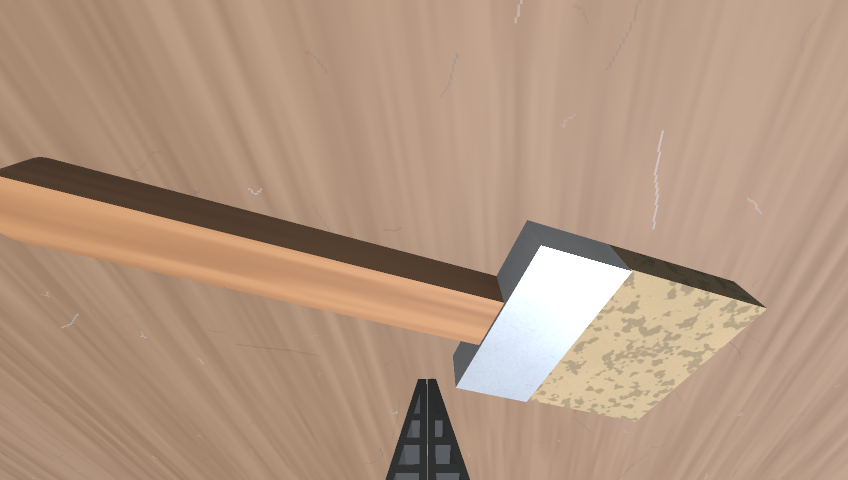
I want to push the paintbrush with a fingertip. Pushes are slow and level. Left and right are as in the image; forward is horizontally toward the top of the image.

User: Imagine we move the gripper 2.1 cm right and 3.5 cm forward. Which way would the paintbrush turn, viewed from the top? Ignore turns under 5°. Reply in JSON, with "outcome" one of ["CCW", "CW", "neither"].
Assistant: {"outcome": "CCW"}

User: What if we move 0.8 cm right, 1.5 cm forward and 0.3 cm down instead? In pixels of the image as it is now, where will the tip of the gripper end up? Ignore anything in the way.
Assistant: (449, 360)

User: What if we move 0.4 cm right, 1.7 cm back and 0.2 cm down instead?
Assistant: (436, 416)

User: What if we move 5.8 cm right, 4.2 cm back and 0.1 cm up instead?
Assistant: (561, 455)
